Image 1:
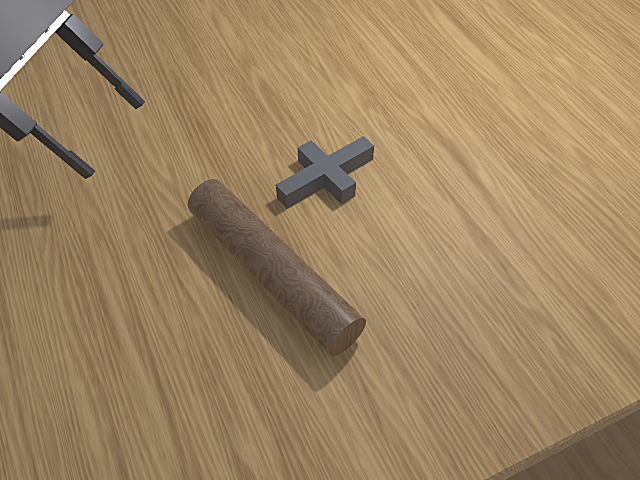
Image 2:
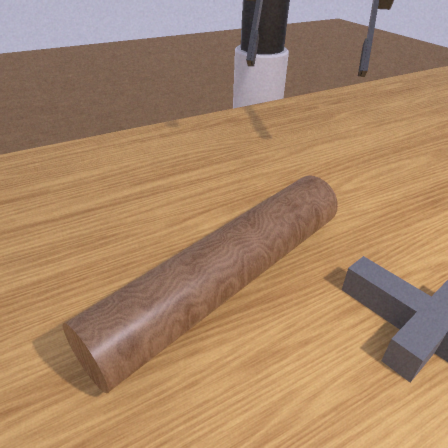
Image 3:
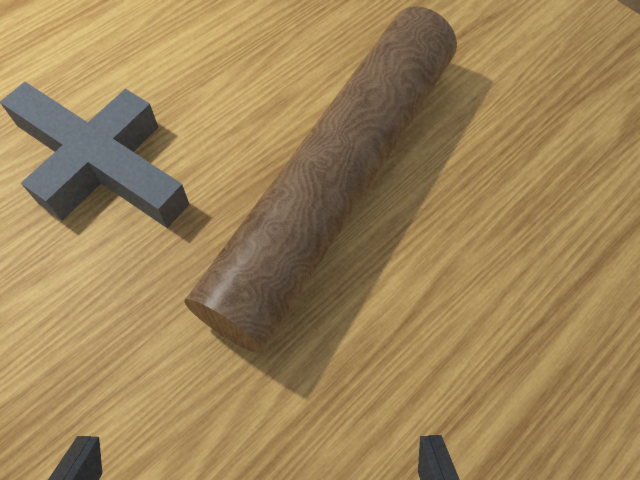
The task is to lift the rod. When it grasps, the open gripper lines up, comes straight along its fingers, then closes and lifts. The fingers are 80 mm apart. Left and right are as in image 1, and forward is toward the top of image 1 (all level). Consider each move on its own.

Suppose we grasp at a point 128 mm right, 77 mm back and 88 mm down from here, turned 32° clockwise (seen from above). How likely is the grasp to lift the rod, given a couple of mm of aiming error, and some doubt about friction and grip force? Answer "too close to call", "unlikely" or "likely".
likely

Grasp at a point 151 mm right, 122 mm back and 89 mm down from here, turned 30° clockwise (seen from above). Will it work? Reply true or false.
true

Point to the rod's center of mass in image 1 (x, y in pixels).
[271, 261]

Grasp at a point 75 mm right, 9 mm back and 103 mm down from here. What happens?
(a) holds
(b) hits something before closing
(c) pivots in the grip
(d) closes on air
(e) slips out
b

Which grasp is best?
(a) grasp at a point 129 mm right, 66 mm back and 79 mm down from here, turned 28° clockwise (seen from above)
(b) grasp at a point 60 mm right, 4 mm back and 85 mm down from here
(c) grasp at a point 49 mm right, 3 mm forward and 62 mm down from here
(a)

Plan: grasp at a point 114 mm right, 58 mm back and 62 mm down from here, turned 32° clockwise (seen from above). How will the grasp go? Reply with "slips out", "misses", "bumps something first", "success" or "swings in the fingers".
slips out
